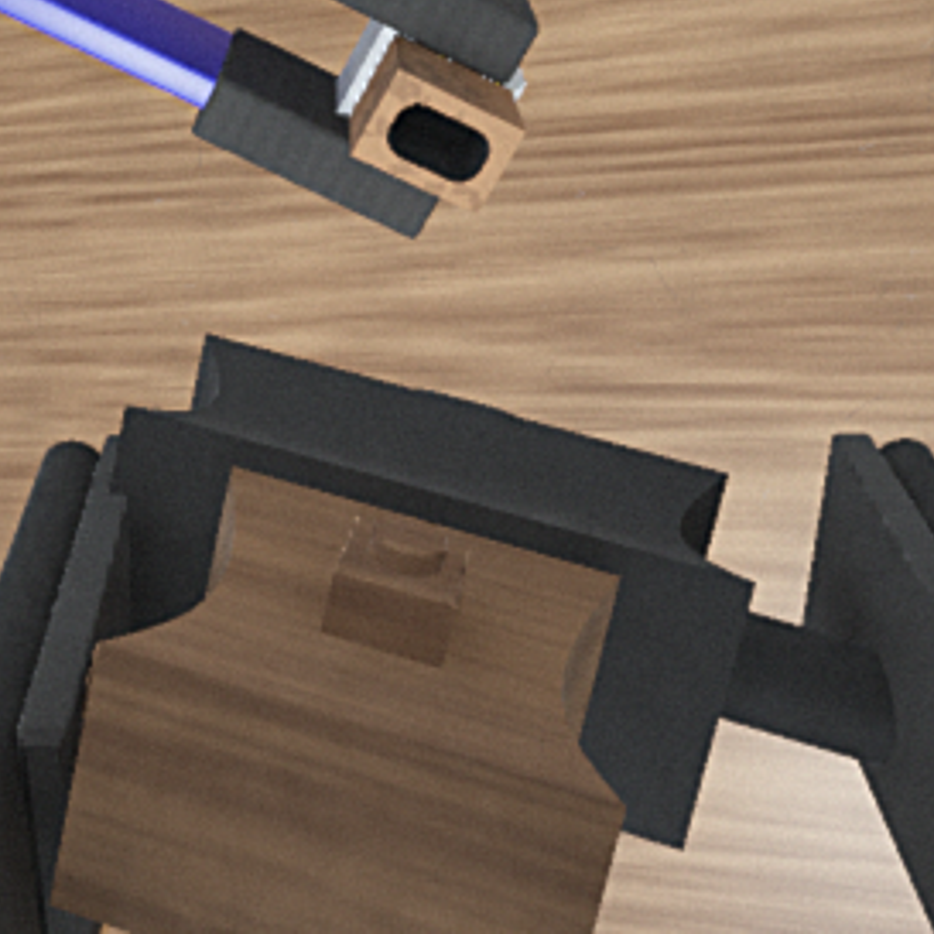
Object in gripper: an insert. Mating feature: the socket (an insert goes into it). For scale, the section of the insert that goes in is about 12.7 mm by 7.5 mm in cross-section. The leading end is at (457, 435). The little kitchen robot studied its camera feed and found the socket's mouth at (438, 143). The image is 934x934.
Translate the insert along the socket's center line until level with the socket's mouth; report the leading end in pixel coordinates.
(416, 119)
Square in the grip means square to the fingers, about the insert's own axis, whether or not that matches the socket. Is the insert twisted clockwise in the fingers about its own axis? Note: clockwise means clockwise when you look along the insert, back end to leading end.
yes
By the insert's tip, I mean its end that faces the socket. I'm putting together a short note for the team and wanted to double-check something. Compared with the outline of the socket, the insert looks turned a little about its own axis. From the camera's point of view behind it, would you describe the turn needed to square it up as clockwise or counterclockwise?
Clockwise
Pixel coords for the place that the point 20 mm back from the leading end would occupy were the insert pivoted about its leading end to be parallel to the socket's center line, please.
(482, 633)
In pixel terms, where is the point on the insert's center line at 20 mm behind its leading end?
(419, 555)
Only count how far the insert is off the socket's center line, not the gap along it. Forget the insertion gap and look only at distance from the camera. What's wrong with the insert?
Too close to the camera.
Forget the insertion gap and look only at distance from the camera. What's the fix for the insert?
Move it away from the camera.
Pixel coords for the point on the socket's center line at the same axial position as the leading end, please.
(493, 470)
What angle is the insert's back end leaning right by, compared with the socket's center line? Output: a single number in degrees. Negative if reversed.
-9
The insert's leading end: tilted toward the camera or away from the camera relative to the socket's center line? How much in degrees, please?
16° away
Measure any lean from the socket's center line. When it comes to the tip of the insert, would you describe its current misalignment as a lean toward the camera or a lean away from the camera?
Away
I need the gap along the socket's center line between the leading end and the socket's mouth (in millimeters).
64.9
